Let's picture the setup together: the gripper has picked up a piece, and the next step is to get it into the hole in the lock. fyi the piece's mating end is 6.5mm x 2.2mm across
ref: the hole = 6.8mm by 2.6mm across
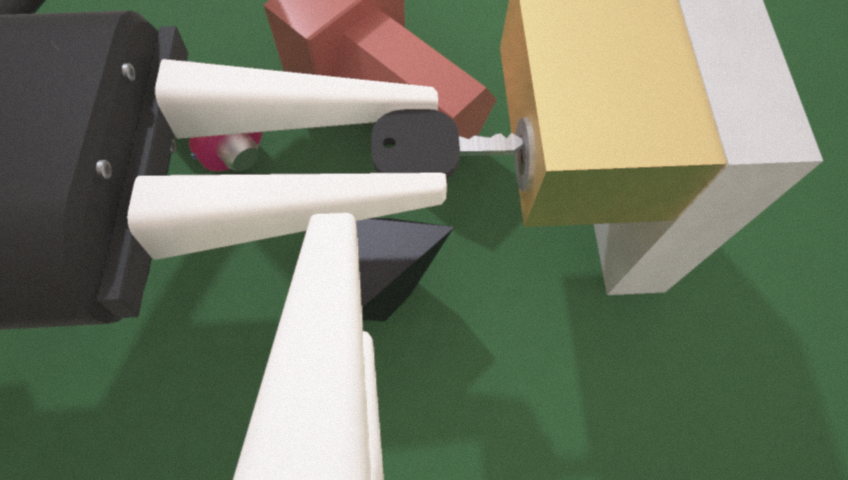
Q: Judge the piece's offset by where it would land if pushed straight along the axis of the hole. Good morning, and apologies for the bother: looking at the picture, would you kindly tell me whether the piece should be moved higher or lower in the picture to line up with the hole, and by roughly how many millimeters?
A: Lower, by 3 mm
